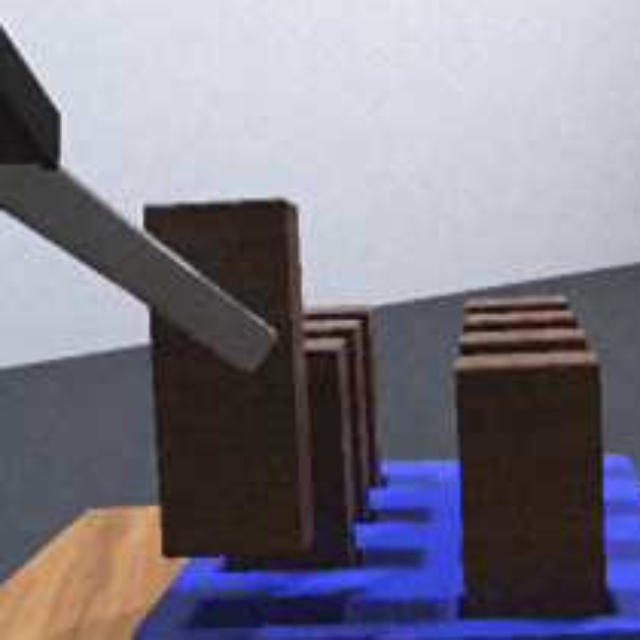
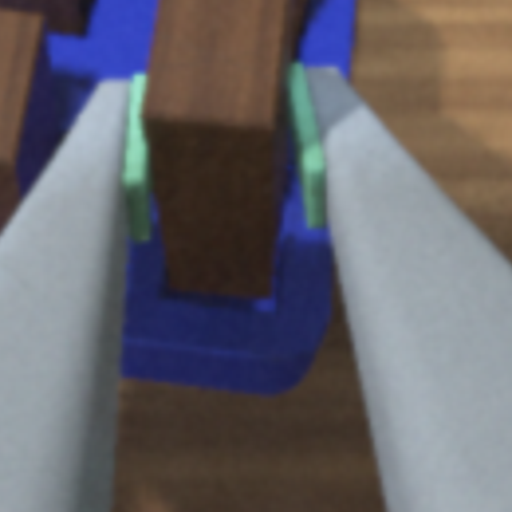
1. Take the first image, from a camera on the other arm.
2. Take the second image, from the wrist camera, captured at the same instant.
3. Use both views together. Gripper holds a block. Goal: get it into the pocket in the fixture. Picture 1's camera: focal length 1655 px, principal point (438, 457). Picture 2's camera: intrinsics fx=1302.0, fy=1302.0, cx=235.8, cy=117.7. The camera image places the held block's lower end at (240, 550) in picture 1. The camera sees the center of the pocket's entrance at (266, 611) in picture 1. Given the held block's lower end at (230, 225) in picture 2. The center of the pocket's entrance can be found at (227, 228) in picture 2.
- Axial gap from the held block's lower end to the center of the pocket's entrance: 8 mm
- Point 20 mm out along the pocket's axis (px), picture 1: (256, 456)
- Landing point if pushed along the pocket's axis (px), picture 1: (244, 611)

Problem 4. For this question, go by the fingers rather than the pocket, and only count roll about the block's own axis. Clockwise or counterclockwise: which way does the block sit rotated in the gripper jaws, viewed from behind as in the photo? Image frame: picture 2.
Clockwise

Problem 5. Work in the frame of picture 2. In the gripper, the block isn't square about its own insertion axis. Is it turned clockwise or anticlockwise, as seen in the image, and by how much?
clockwise, 10°
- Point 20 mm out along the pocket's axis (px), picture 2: (240, 159)
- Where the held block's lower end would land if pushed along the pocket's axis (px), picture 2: (225, 249)
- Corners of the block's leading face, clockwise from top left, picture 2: (194, 156), (283, 165), (268, 297), (175, 287)

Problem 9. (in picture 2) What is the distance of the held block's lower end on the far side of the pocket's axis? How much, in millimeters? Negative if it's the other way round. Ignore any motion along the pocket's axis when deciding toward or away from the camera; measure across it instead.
-3

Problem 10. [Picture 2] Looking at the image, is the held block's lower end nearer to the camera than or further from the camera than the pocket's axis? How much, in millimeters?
Nearer, 3 mm

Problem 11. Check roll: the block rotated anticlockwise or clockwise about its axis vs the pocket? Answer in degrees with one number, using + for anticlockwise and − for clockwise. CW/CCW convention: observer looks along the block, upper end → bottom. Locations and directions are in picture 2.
0

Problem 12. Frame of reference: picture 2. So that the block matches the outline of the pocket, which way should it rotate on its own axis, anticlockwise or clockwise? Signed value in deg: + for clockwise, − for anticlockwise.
0

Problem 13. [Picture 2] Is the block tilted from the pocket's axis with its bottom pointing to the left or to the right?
Right

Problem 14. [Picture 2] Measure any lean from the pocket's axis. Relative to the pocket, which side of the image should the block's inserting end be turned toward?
Left
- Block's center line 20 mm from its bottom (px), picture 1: (232, 392)
